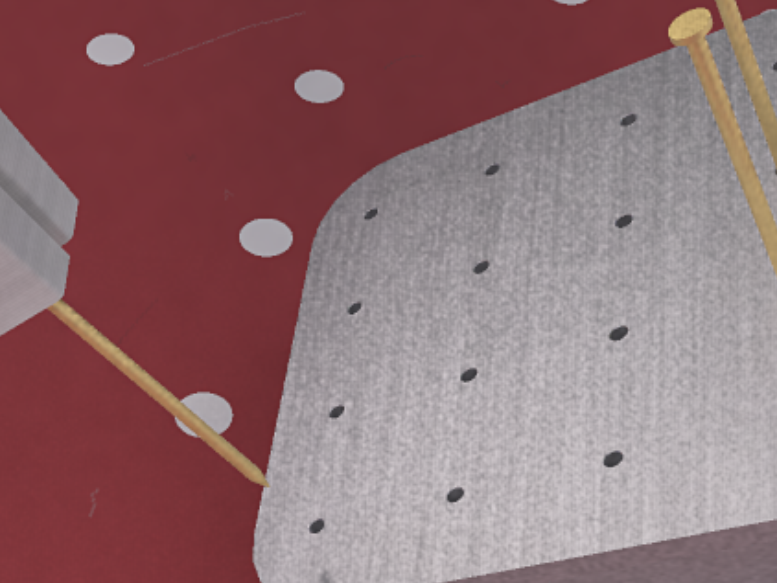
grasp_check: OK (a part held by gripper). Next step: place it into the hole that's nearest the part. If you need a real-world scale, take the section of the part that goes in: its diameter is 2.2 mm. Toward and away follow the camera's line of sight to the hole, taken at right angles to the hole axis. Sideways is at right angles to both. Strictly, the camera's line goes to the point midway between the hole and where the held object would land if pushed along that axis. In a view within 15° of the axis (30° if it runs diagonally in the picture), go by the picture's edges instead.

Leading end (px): (269, 486)
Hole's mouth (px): (316, 526)
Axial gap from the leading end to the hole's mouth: 11.7 mm
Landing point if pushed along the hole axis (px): (306, 529)
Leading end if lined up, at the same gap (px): (279, 482)
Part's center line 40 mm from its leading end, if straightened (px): (116, 312)
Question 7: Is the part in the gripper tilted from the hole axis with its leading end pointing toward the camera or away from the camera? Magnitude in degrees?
Toward, 6.6 deg
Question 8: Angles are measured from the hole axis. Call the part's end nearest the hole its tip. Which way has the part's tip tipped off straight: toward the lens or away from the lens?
Toward the lens, by 6.6°.
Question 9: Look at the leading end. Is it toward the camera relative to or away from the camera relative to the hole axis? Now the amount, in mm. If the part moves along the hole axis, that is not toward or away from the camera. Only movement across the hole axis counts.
Away, 0.8 mm
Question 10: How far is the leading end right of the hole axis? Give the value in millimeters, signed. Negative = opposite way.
-1.6
